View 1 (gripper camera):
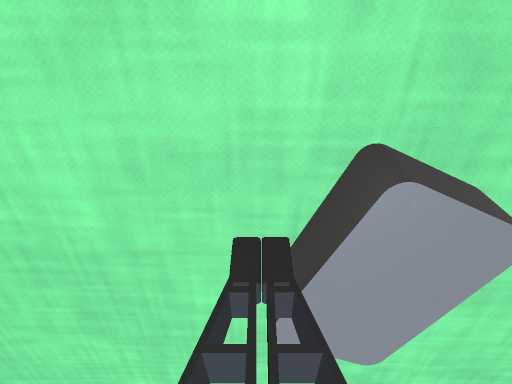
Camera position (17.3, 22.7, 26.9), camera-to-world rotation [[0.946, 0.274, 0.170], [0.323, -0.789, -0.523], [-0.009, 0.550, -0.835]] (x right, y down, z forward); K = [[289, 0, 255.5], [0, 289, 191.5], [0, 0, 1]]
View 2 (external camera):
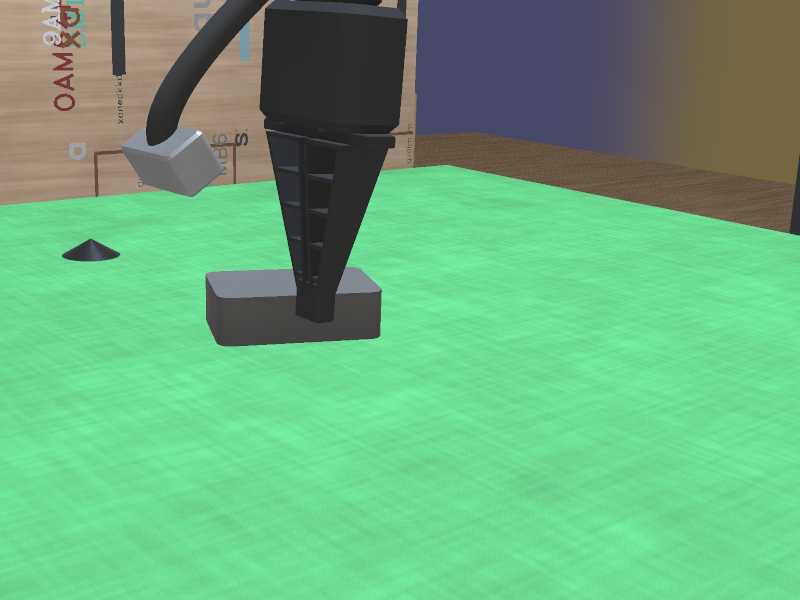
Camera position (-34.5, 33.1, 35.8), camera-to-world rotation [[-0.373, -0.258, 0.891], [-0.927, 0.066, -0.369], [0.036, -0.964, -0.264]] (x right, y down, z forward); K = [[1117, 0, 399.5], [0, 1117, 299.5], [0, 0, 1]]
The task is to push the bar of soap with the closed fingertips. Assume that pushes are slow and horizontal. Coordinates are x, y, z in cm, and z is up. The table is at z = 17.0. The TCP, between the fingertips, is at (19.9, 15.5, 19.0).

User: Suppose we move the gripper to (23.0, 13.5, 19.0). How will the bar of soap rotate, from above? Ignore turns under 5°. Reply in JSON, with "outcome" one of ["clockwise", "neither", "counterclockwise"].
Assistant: {"outcome": "counterclockwise"}

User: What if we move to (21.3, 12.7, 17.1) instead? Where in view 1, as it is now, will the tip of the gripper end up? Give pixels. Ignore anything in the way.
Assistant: (269, 265)

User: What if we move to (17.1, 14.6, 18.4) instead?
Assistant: (186, 233)

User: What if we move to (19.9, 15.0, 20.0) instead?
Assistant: (256, 274)

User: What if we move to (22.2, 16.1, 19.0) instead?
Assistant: (324, 251)
